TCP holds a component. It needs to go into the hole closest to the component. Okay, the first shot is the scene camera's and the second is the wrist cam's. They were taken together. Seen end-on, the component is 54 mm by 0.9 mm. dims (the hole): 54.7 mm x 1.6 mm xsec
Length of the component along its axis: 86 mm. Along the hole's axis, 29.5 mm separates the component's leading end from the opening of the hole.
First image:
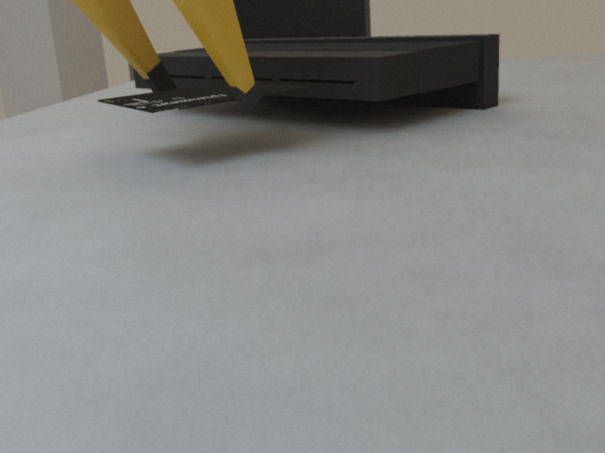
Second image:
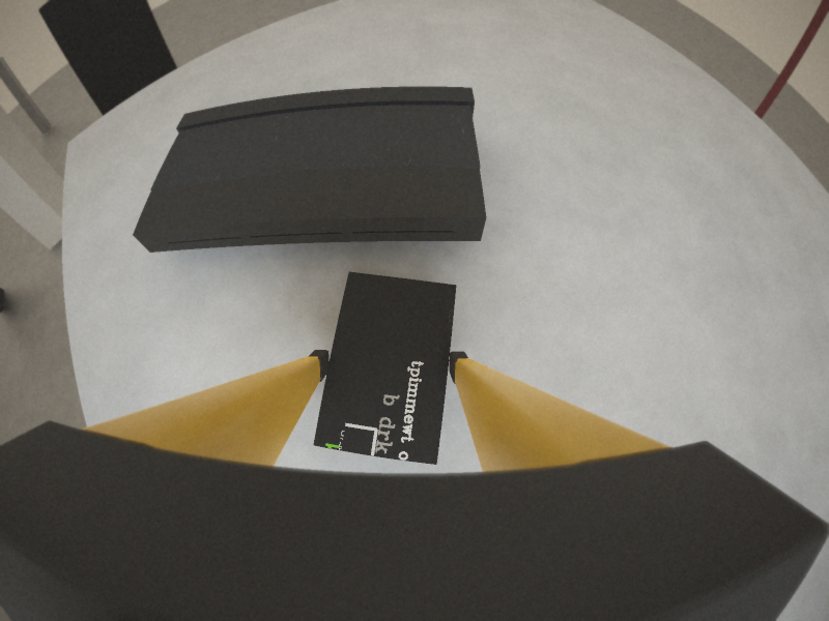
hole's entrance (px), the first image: x=315, y=81
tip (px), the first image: x=277, y=83
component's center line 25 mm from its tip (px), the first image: x=237, y=89
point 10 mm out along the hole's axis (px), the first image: x=303, y=83
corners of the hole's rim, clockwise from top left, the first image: x=280, y=78, x=353, y=80, x=353, y=83, x=281, y=81
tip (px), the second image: x=402, y=278
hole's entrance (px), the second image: x=402, y=231
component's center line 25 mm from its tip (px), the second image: x=394, y=325
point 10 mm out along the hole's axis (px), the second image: x=402, y=247
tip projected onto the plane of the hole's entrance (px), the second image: x=403, y=229
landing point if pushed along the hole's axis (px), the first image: x=315, y=77
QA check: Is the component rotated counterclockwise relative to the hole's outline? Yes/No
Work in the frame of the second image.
No
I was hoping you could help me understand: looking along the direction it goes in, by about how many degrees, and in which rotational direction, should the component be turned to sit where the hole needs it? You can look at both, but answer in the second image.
2° counterclockwise
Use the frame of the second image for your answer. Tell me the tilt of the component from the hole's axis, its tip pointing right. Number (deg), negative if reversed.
7
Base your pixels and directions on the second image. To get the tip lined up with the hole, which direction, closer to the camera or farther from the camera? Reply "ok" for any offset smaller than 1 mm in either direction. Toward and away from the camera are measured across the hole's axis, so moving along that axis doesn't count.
farther
